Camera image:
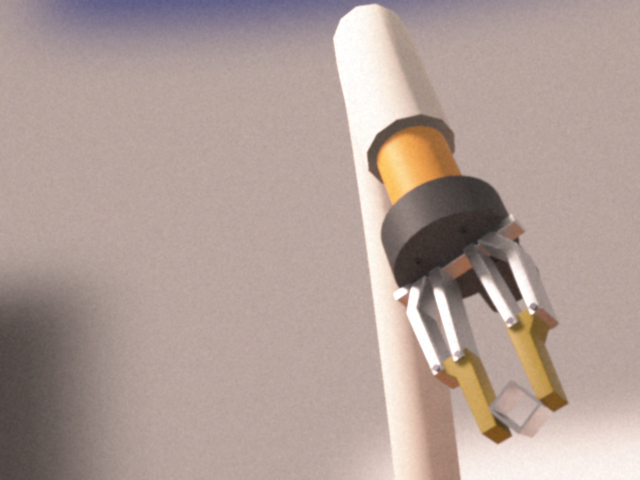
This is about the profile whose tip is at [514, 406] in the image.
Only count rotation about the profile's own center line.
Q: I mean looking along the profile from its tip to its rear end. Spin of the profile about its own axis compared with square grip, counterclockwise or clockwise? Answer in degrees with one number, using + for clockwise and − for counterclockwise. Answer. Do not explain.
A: -23

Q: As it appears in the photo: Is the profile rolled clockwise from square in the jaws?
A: No
